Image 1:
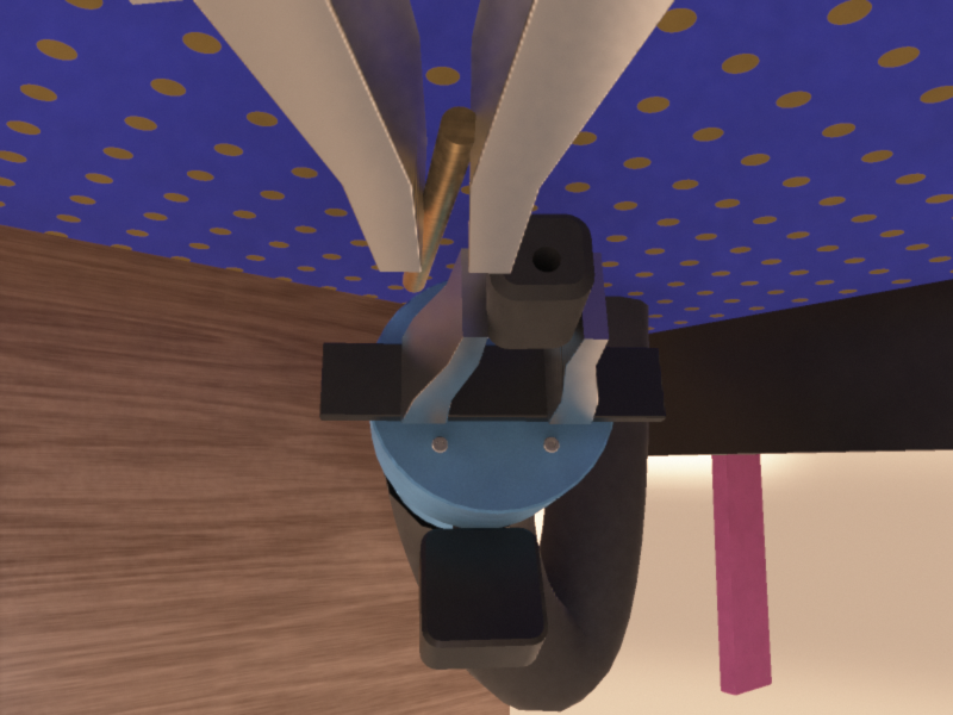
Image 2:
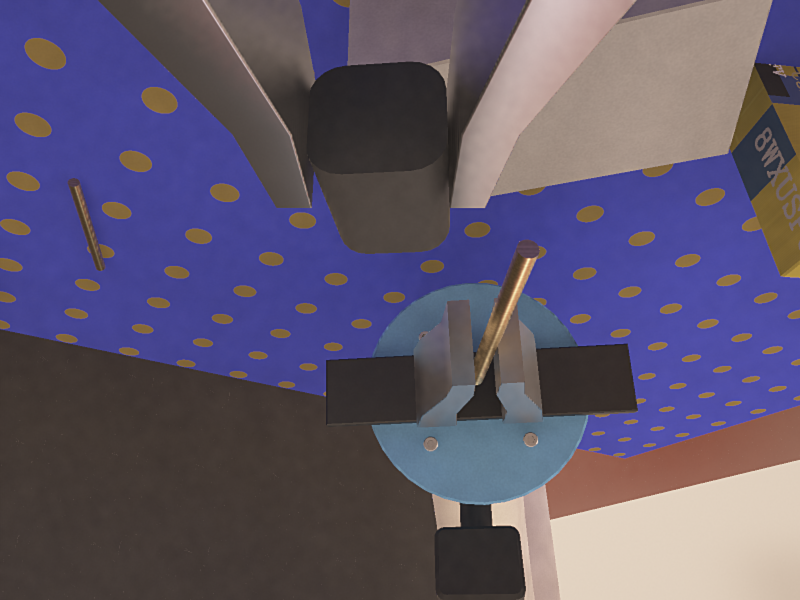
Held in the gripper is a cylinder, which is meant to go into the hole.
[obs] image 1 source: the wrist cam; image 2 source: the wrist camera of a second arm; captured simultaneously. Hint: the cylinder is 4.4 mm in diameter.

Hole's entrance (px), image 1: (546, 259)
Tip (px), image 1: (414, 281)
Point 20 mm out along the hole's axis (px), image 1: (559, 204)
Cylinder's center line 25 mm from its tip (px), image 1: (427, 237)
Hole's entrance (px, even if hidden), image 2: (391, 221)
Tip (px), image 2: (528, 248)
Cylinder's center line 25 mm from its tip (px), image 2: (501, 313)
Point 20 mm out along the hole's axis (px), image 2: (400, 263)
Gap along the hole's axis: 2.7 mm
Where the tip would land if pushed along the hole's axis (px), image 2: (529, 242)
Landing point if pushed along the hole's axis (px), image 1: (414, 287)

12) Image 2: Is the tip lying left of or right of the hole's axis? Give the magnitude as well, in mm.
Right, 25.9 mm

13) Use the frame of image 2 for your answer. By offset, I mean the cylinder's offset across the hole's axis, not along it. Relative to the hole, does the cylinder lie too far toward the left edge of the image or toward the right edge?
It lies too far toward the right edge.

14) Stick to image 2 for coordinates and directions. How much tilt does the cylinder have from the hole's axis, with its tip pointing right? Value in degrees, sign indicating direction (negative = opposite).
8

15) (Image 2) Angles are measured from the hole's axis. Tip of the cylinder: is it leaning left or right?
Right.

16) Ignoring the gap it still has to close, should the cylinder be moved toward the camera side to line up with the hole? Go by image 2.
No

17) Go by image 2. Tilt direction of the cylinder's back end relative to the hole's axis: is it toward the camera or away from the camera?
Toward

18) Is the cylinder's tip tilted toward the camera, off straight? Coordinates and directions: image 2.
No.

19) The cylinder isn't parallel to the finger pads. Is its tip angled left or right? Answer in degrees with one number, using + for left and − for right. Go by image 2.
-9
